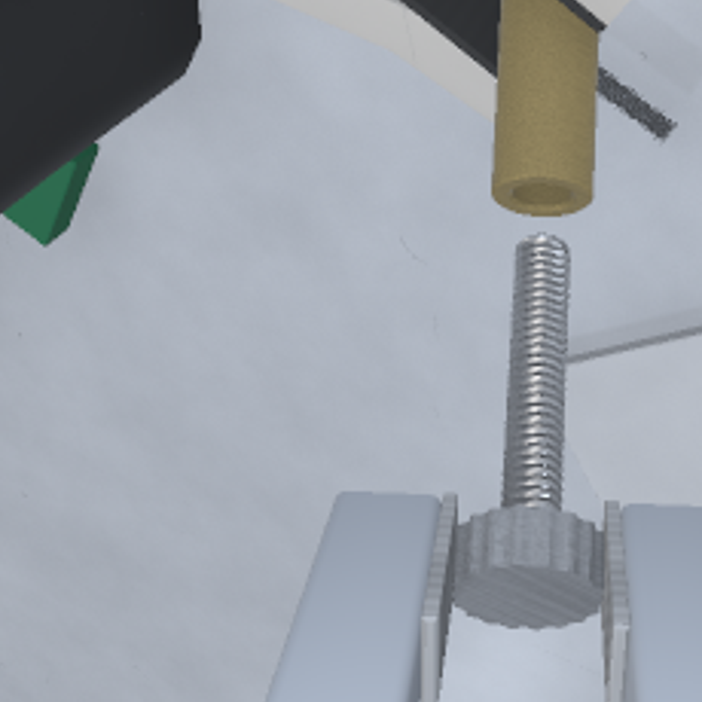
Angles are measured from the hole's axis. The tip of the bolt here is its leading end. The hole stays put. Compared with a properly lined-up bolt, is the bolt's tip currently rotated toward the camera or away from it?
The tip is rotated 17° away from the camera.
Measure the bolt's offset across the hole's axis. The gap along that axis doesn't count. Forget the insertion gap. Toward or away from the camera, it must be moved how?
Away from the camera
